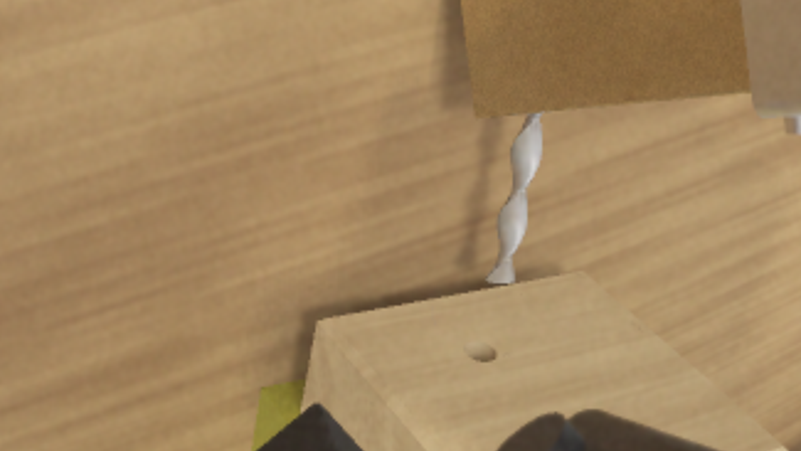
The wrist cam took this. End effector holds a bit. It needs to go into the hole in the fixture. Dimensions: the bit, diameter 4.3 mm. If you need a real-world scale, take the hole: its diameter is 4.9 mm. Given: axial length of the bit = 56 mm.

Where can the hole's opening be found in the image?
(480, 351)
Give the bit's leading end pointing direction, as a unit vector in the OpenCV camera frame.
[-0.08, 0.87, 0.48]
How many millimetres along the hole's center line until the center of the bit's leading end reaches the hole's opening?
5 mm
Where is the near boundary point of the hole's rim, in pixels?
(477, 360)
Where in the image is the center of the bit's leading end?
(499, 279)
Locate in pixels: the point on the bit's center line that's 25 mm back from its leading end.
(531, 123)
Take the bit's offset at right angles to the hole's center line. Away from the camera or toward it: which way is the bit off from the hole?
away
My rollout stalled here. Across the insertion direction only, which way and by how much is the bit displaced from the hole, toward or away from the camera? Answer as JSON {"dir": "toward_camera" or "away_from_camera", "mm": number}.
{"dir": "away_from_camera", "mm": 11}
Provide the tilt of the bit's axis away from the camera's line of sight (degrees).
60°
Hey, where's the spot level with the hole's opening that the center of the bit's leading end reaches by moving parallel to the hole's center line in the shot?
(491, 310)
